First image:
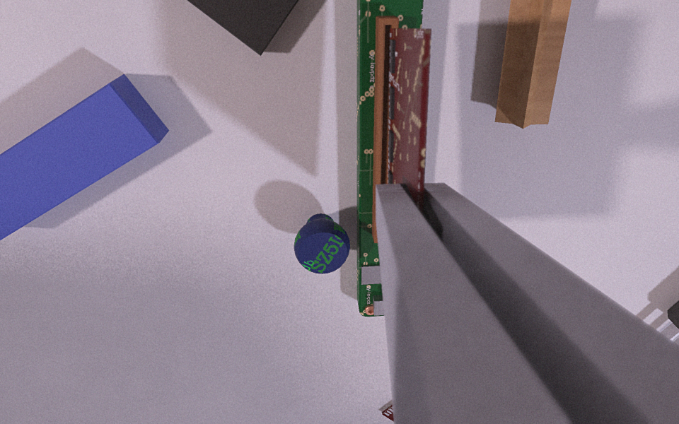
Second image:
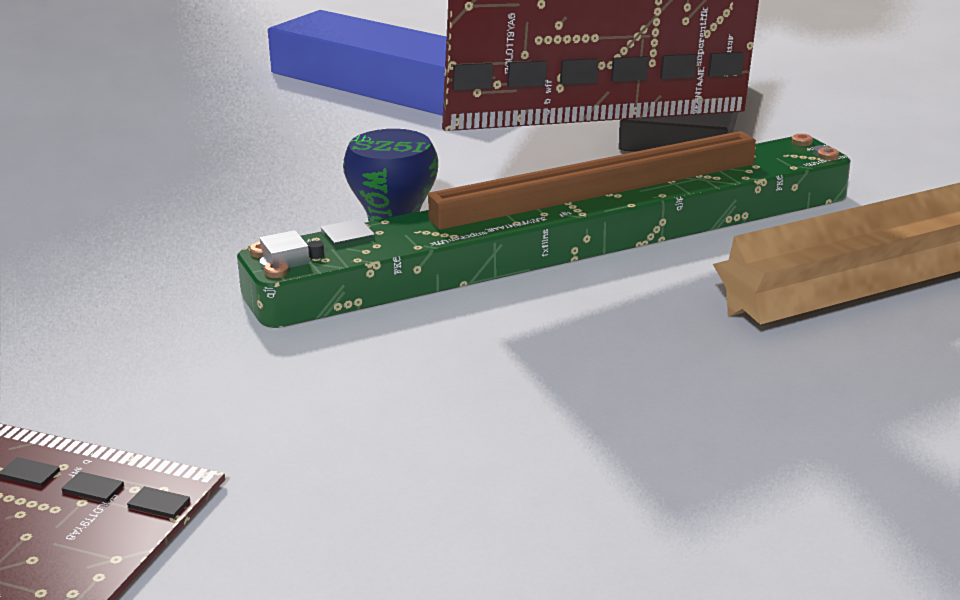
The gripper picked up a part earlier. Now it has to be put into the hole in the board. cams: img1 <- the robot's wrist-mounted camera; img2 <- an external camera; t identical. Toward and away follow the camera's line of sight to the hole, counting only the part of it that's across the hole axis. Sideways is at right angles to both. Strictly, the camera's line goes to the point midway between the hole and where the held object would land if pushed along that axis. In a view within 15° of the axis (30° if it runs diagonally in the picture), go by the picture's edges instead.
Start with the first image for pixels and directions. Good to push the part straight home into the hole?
No. Swing the part's back end 7° to the far side, pivoting on its leading end. Then push it straight in.
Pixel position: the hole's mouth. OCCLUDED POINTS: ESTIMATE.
(385, 144)
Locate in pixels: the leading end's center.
(390, 153)
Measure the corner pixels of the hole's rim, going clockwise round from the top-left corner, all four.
(385, 29), (392, 28), (385, 236), (379, 236)
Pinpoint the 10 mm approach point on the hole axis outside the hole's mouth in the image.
(389, 153)
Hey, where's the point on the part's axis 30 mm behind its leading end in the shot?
(401, 179)
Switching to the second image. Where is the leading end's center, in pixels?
(600, 120)
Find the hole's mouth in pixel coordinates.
(598, 164)
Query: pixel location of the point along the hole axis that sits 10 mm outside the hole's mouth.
(599, 126)
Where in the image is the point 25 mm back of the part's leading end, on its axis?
(610, 17)
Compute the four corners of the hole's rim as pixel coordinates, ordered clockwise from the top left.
(444, 192), (735, 135), (740, 138), (448, 196)
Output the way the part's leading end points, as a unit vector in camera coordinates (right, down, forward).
[-0.06, 0.93, 0.37]
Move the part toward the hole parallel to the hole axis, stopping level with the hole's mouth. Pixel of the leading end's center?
(599, 164)
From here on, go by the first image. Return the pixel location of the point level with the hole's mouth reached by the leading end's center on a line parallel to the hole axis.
(385, 143)
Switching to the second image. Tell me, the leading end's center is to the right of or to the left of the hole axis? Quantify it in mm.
right, 0.3 mm
